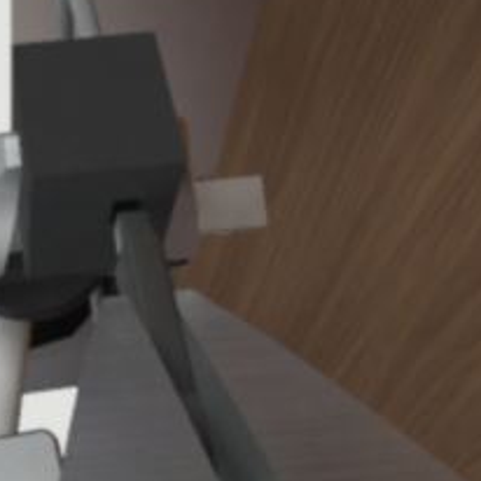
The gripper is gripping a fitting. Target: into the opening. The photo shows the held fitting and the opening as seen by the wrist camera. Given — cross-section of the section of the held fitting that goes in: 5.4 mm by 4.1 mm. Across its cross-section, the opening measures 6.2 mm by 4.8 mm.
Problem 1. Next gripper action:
It's lined up and straight, so slide it straight in.

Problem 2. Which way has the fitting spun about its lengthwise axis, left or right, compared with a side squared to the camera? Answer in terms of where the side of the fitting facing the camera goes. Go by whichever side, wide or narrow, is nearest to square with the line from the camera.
right

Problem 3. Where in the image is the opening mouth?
[127, 211]

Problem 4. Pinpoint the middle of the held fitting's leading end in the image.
[130, 221]

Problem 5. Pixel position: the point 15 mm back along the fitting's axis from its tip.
[151, 321]

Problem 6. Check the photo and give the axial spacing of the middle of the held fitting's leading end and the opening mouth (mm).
1.7 mm

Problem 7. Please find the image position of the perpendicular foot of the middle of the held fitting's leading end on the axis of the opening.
[130, 221]

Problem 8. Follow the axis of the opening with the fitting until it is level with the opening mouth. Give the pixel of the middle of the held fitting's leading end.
[128, 210]
